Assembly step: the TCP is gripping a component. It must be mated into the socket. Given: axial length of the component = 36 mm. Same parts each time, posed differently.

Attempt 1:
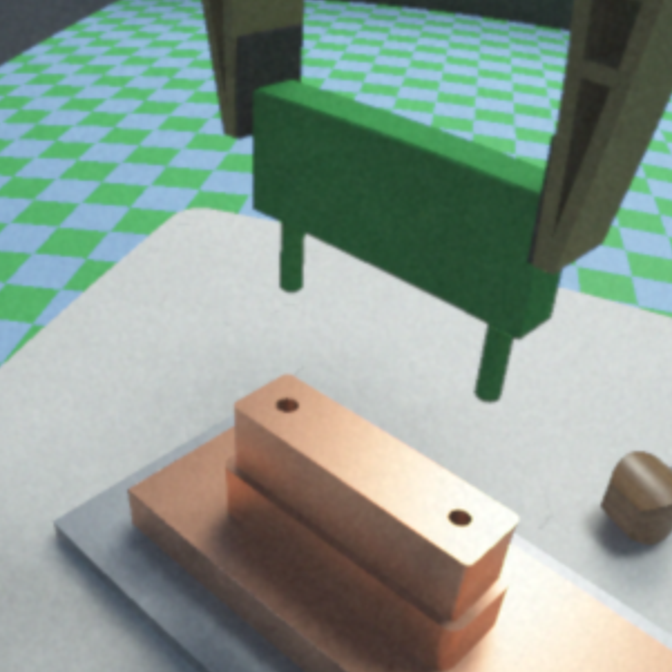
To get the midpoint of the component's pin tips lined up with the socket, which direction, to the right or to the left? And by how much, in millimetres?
0.0 mm
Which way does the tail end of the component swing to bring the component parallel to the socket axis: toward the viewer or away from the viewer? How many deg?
0 degrees
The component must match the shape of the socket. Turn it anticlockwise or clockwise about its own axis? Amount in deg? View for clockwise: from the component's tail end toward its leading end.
0 degrees
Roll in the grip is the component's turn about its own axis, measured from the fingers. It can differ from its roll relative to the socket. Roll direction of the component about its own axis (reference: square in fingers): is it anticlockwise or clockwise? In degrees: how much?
0 degrees
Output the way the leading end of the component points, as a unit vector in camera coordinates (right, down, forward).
[-0.04, 0.75, 0.66]
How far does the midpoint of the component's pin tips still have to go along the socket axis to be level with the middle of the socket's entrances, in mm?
26.4 mm

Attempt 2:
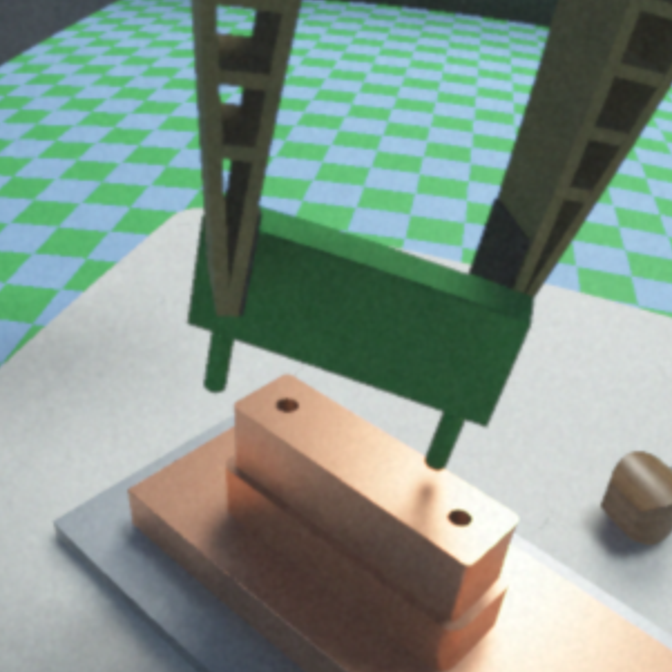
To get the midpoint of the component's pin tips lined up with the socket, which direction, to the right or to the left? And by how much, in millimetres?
Right, 8.7 mm
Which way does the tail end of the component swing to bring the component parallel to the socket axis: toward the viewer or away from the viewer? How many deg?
Away, 1 degree
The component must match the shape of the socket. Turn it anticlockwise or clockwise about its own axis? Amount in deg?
Clockwise, 28 degrees
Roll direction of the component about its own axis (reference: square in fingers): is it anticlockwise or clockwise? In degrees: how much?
Clockwise, 28 degrees
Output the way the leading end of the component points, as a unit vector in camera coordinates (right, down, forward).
[-0.19, 0.72, 0.67]
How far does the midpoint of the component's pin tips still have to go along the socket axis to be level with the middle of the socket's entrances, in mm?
5.7 mm

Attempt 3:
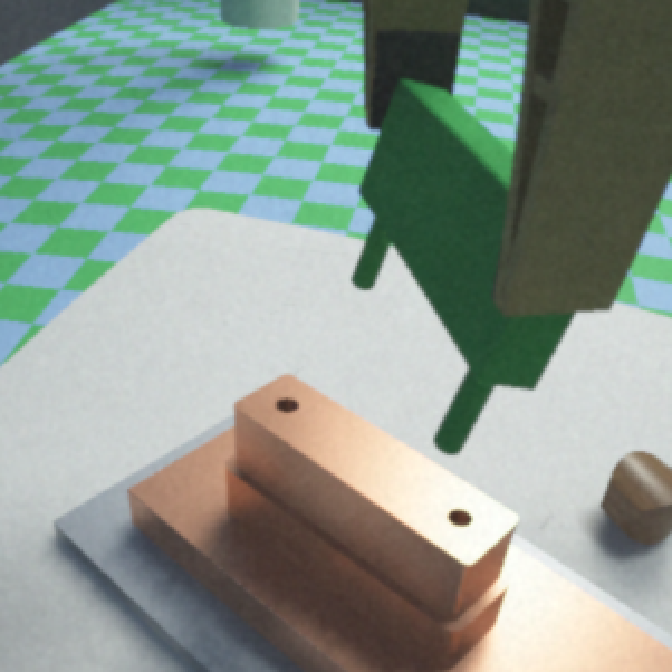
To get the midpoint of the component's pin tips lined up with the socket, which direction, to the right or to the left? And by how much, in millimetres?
Left, 3.0 mm
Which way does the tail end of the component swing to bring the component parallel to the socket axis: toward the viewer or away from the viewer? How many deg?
Toward, 4 degrees
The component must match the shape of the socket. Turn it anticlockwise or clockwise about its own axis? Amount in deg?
Anticlockwise, 32 degrees
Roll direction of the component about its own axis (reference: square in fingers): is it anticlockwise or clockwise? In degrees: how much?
Anticlockwise, 2 degrees
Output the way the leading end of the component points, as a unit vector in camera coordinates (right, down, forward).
[-0.29, 0.74, 0.60]
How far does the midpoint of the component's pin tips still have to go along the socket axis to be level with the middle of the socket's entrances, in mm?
27.9 mm

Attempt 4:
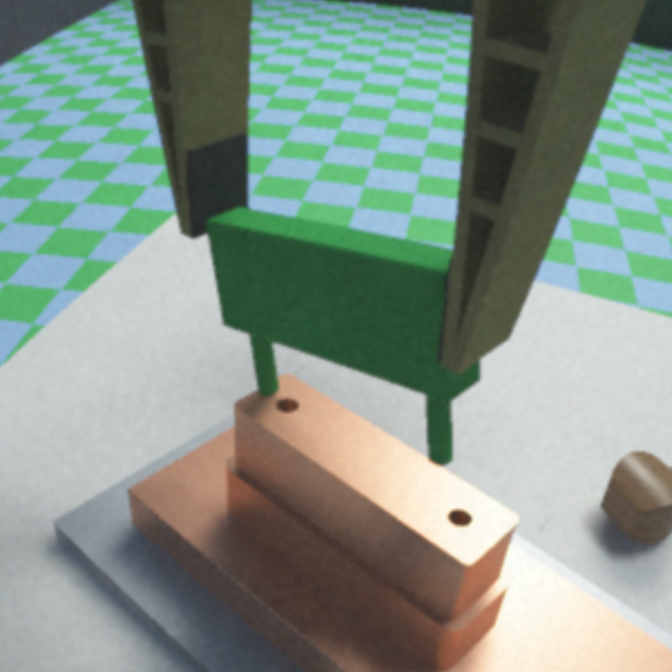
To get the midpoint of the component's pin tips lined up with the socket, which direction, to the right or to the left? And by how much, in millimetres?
Right, 4.4 mm
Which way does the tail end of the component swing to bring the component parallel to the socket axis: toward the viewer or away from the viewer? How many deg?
Toward, 8 degrees
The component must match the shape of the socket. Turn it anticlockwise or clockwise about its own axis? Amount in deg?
0 degrees
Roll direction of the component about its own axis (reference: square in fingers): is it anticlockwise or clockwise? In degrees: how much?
0 degrees
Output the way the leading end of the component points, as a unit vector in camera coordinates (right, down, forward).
[0.11, 0.84, 0.54]
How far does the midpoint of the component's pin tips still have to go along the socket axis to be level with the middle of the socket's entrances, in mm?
4.9 mm

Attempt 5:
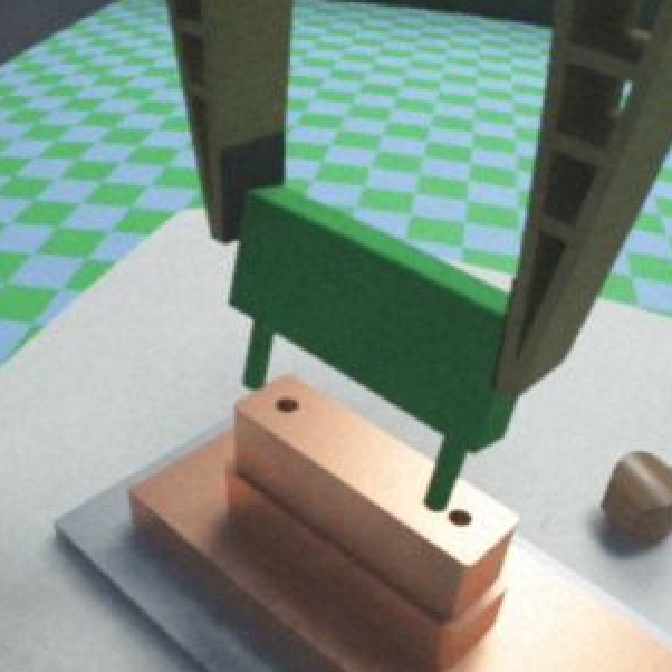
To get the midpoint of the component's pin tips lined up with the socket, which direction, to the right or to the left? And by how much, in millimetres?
Right, 5.8 mm
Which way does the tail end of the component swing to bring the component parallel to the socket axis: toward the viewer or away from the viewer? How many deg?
Toward, 9 degrees
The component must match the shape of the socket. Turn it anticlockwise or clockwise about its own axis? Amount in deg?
0 degrees
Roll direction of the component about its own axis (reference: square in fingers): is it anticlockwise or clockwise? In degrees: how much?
0 degrees
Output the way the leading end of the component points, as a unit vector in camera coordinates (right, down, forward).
[-0.19, 0.82, 0.54]
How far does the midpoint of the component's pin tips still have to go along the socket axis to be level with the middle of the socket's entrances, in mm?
8.8 mm

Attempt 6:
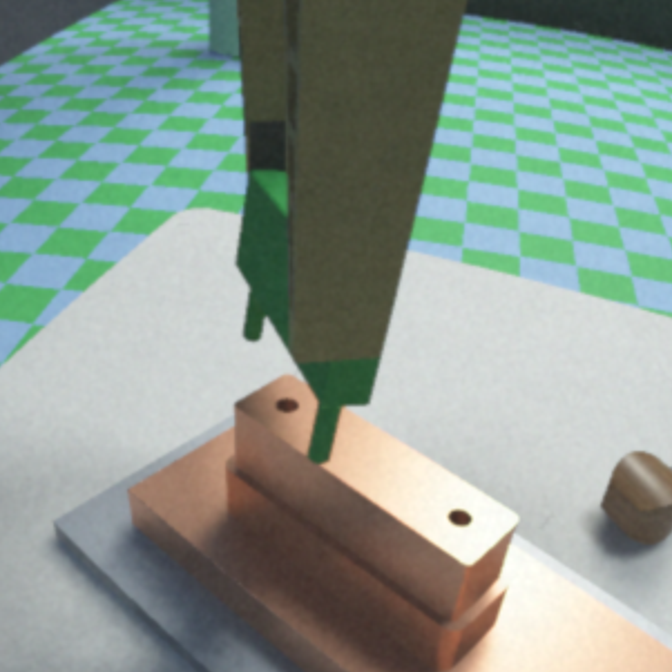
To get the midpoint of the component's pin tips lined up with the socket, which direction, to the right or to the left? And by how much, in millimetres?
Right, 17.3 mm
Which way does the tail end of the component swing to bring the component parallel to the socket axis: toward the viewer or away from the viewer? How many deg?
Toward, 5 degrees
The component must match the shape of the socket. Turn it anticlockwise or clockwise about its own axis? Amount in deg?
Anticlockwise, 27 degrees
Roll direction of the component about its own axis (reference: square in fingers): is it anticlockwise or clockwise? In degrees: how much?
Anticlockwise, 9 degrees
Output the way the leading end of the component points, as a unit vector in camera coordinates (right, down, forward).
[-0.17, 0.80, 0.58]
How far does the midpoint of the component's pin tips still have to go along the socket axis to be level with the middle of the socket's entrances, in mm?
1.2 mm

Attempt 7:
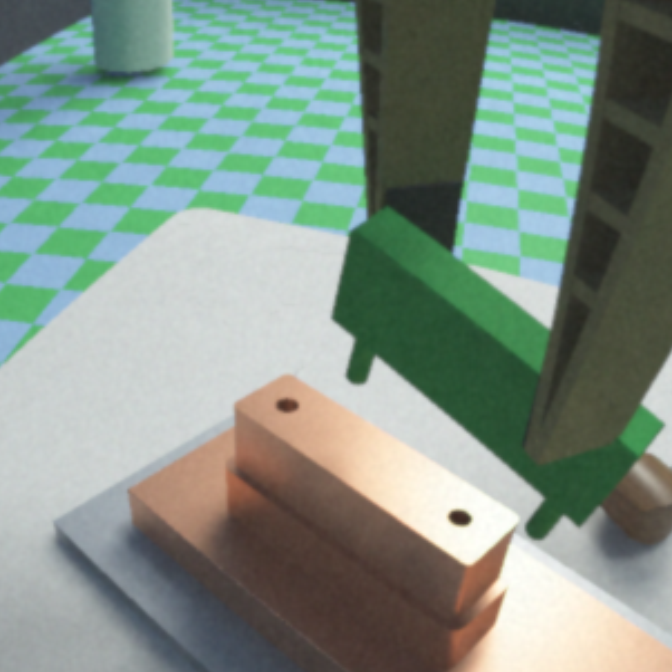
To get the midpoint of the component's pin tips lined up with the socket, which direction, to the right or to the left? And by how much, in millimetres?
Left, 13.2 mm
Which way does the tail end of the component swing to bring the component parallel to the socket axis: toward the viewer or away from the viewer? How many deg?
Away, 16 degrees
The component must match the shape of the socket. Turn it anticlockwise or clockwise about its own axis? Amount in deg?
Clockwise, 2 degrees
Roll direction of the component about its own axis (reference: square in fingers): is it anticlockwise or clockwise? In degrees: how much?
Anticlockwise, 25 degrees
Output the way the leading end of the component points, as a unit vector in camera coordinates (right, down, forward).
[-0.12, 0.52, 0.85]
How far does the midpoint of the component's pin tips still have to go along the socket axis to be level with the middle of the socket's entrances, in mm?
6.2 mm
